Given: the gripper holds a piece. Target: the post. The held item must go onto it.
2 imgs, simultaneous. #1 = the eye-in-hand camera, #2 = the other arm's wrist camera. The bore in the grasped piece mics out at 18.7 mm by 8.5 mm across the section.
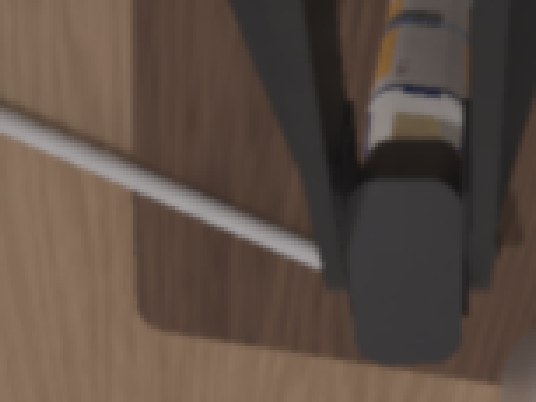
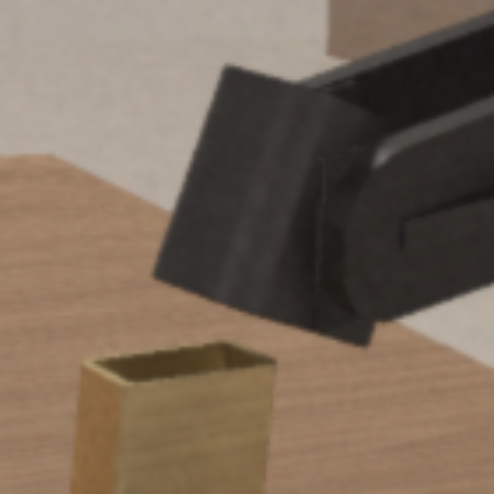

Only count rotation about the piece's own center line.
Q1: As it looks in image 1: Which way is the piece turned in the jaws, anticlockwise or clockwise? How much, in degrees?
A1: 0°
